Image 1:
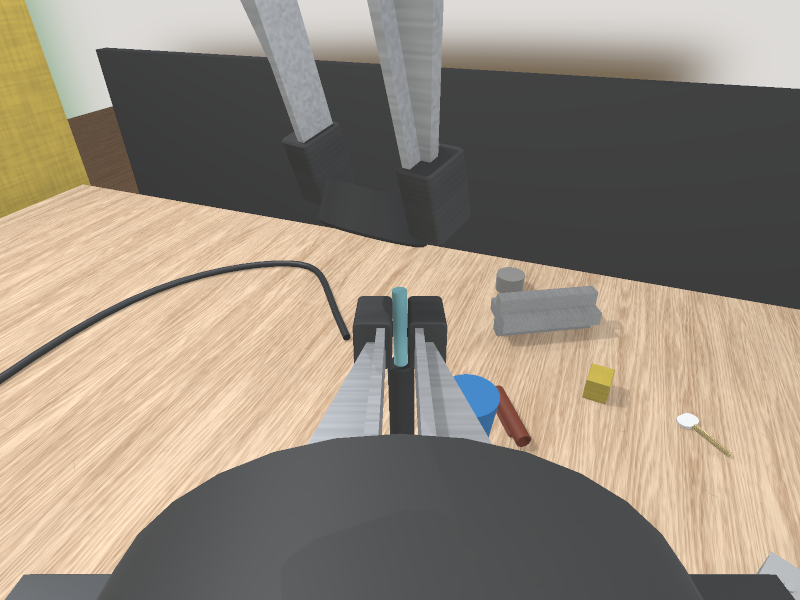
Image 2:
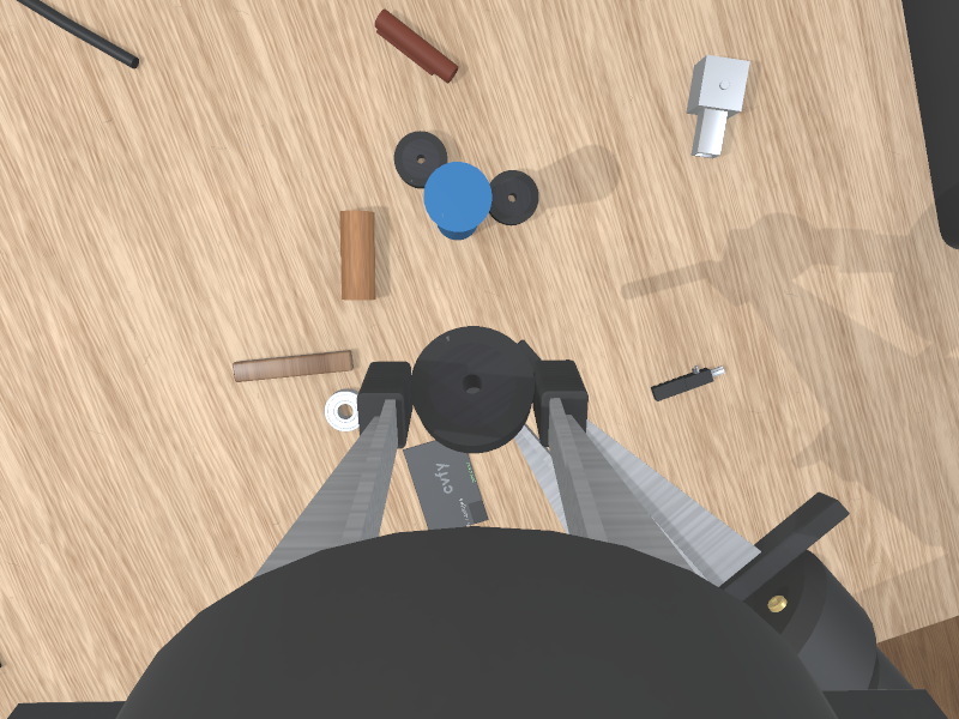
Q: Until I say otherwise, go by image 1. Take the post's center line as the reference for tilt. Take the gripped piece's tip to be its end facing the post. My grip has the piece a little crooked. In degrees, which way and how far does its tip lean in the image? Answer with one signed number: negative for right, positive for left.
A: 15°
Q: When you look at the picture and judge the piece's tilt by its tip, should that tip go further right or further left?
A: The tip should go further right.
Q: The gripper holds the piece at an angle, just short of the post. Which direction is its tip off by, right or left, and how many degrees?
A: Left, 15 degrees
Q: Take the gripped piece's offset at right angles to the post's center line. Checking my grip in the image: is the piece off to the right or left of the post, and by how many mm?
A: Left, 7.1 mm
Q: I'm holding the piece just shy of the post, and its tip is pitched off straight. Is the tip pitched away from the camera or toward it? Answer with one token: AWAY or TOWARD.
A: TOWARD
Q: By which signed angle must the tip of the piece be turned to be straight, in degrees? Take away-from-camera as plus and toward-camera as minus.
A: +19°
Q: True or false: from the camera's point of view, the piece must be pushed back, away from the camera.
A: False
